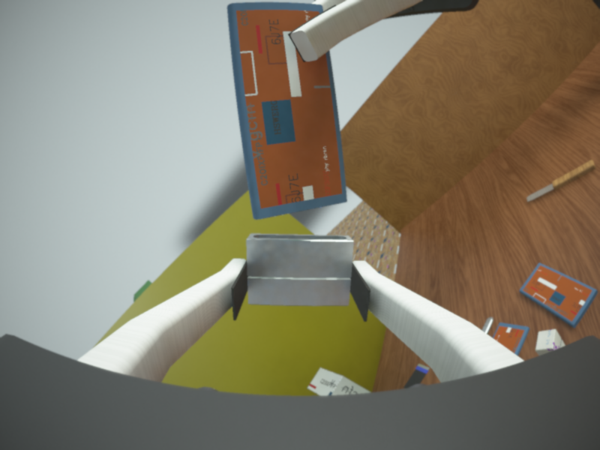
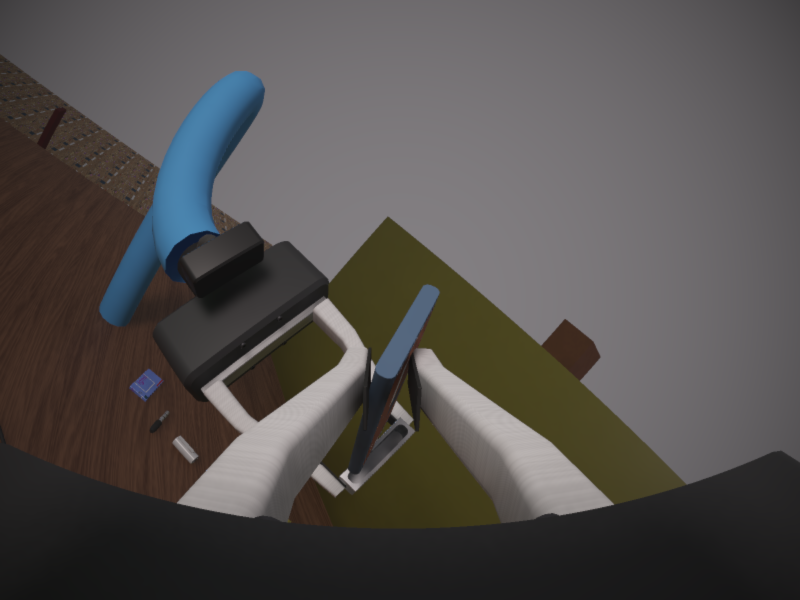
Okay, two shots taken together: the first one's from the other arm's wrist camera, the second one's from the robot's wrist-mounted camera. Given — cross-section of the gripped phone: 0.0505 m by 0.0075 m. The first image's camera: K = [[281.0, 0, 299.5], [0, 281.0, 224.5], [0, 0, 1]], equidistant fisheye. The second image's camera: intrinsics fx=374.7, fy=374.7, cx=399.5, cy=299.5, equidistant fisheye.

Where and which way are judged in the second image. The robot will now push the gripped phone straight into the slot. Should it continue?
No. Tilt the gripped phone's back end 10 deg down in the image, pivoting on its tip. Roll it 17 deg clockwise, as seen from its back end. Move the gripped phone 7 mm right and 6 mm down in the image. Then push it straight in.
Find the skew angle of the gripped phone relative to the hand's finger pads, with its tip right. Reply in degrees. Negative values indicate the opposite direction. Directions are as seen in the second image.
-8
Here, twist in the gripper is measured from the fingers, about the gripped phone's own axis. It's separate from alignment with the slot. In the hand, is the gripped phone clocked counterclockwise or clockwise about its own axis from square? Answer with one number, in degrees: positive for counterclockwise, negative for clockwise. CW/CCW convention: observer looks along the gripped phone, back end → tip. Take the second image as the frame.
-24
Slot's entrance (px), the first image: (300,237)
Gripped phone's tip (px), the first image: (302,209)
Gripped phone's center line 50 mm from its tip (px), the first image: (289,110)
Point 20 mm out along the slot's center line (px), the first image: (300,200)
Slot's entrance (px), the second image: (378,453)
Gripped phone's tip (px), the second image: (370,439)
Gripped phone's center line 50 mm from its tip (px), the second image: (384,401)
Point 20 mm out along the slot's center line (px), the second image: (383,448)
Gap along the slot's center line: 17 mm
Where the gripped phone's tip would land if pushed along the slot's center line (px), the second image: (367,444)
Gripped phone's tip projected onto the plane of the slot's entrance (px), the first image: (301,240)
